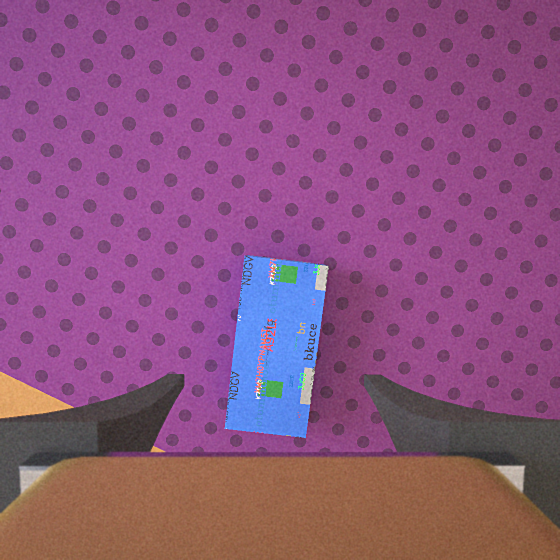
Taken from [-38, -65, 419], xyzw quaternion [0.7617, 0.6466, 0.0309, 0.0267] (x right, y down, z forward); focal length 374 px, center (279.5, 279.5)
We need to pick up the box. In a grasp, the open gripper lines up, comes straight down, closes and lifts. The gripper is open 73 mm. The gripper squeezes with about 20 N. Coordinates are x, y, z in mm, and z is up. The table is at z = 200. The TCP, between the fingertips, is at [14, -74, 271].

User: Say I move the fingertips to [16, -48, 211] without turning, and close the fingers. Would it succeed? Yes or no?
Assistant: No

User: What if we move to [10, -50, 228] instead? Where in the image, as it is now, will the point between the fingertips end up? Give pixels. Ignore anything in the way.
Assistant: [318, 336]

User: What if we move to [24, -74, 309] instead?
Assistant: [279, 453]

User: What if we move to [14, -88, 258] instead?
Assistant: [244, 374]
